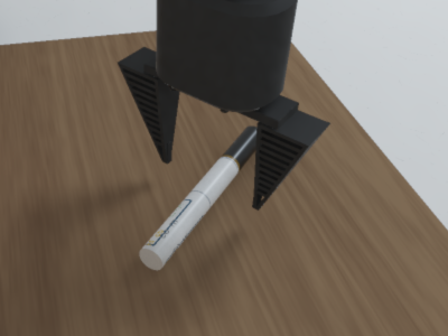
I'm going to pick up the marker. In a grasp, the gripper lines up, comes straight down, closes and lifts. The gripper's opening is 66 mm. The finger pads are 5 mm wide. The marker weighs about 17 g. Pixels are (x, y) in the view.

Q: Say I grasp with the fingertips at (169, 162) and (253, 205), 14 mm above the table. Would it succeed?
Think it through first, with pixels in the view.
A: Way in: clear.
The fingers overlap it by 2 mm from their tips.
They meet a corner or a slope.
That's too steep for friction to hold.
Answer: No.
